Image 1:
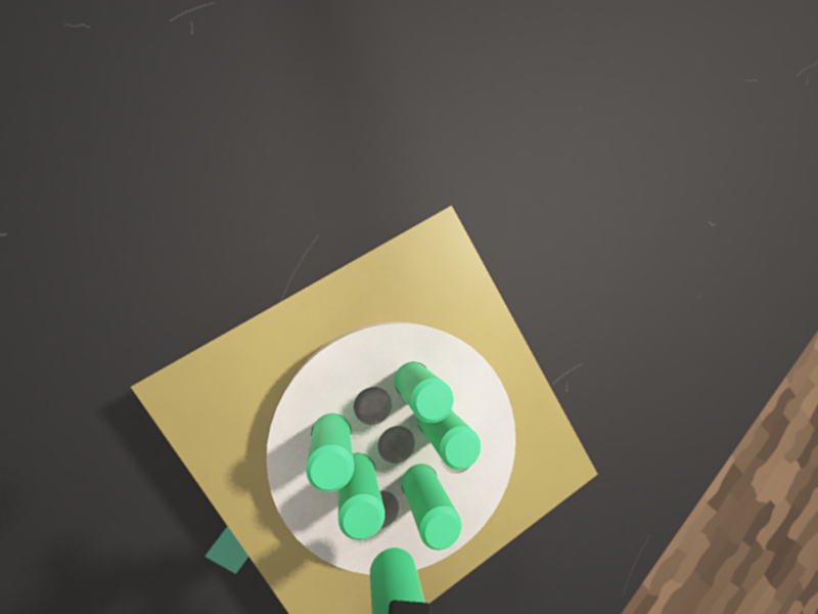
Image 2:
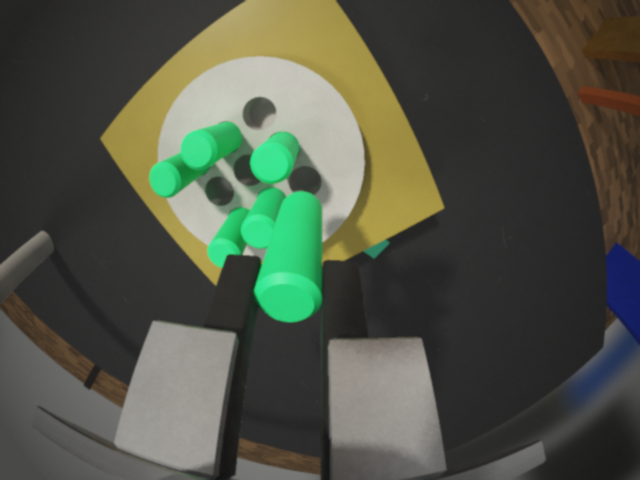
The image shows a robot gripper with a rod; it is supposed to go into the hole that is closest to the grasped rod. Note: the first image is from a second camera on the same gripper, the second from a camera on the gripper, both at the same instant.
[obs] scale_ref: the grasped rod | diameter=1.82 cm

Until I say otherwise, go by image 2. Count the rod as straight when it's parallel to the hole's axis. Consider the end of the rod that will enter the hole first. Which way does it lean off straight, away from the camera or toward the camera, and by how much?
Toward the camera, 2.9°
